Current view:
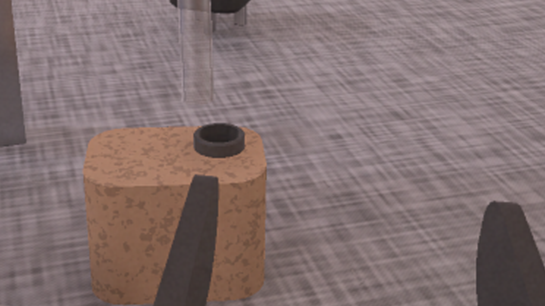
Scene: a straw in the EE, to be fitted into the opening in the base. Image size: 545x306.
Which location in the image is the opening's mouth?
(219, 133)
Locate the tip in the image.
(198, 100)
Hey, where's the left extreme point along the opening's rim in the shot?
(198, 133)
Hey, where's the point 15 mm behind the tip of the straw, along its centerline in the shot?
(196, 47)
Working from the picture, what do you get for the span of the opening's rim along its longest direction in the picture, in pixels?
41 px
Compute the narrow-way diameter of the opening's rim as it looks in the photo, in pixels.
18 px
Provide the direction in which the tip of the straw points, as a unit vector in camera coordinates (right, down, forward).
[0.02, 0.96, 0.28]
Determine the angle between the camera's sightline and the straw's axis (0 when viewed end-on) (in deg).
73 degrees
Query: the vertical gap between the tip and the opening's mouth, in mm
12.5 mm
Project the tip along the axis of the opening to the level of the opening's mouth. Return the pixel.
(199, 140)
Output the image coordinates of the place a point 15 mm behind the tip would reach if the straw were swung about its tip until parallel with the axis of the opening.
(197, 49)
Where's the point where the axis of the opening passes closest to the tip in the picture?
(219, 93)
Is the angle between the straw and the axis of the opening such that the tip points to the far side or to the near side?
near side
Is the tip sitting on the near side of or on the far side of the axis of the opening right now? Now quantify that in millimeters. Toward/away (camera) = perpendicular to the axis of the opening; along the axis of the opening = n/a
near side, 4.2 mm
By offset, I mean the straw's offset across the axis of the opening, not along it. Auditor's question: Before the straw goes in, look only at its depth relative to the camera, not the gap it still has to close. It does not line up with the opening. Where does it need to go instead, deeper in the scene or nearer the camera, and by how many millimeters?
Deeper in the scene, 4.2 mm
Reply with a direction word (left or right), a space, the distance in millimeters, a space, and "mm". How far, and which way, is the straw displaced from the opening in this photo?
left 5.7 mm
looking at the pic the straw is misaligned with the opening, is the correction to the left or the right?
to the right
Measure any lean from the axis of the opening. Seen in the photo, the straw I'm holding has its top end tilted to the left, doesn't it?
Yes
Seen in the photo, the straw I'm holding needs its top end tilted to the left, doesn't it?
No
